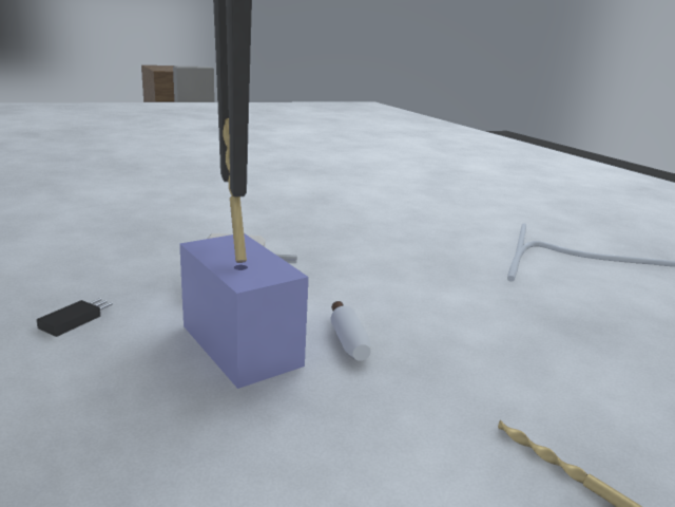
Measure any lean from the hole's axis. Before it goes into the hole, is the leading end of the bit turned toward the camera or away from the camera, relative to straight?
toward

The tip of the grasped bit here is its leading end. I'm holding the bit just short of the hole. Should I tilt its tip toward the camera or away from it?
Away from the camera.

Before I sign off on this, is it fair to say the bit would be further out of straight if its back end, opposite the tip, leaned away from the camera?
Yes

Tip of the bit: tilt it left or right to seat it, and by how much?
Left by 5°

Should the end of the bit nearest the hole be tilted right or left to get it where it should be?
left
